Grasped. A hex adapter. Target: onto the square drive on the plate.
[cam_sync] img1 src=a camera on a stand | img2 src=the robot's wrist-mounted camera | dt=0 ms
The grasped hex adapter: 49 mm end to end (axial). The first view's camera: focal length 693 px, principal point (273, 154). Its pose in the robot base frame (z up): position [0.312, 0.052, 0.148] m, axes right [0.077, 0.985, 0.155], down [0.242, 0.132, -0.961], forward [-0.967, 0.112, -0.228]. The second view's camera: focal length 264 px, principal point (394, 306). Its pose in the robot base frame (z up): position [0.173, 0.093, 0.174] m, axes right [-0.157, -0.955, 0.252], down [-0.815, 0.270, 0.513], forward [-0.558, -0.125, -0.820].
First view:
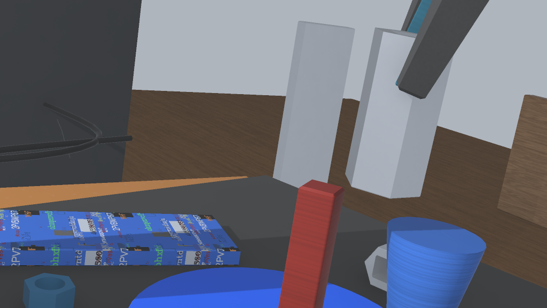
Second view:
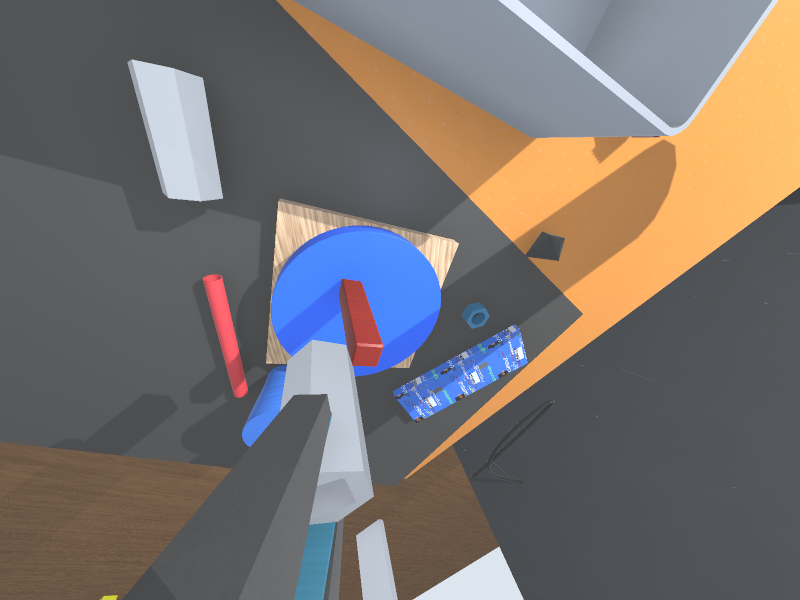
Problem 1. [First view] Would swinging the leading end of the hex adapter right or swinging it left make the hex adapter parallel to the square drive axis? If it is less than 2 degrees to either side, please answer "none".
none
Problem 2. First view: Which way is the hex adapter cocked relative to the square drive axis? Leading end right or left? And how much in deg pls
Left, 1 degree
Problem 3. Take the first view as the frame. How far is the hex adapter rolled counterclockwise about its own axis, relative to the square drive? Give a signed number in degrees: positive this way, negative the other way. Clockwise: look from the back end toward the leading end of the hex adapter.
24
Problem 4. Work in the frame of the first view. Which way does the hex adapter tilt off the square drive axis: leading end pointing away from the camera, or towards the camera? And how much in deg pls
Away, 2 degrees
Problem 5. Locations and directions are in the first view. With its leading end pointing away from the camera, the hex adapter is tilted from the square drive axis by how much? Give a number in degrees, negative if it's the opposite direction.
2
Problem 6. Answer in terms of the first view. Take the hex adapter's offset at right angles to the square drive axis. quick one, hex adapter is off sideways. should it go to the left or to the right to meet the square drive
to the left
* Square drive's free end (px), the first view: (322, 186)
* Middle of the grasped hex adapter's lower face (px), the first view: (381, 185)
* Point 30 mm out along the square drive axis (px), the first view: (338, 97)
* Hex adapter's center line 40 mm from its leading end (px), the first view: (408, 63)
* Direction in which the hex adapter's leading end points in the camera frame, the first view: [-0.17, 0.95, 0.26]
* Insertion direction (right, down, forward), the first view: [-0.16, 0.96, 0.23]
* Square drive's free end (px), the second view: (367, 356)
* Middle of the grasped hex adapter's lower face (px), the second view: (322, 364)
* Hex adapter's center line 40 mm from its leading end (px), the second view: (323, 464)
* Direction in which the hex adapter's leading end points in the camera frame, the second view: [-0.24, -0.49, 0.84]
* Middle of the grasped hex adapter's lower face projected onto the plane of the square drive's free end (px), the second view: (321, 356)
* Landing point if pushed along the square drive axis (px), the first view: (378, 200)
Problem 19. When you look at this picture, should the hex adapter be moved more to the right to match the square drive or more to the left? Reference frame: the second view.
right
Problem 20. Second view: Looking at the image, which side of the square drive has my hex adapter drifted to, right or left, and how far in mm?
Left, 18 mm
